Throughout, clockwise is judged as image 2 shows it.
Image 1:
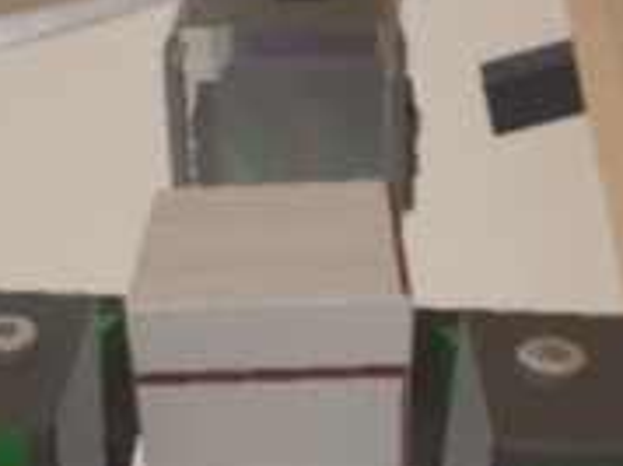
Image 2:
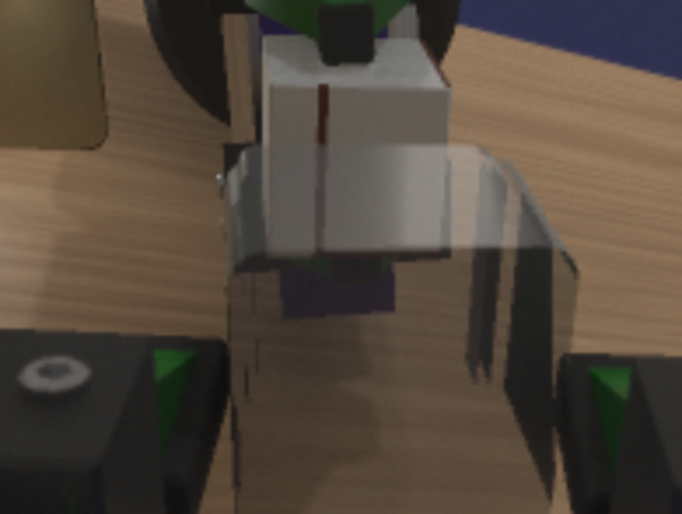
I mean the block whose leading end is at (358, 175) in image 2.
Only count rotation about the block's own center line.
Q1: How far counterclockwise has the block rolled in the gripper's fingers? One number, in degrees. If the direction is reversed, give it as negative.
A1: -5
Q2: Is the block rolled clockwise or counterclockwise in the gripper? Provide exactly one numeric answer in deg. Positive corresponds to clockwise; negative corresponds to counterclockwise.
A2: 5
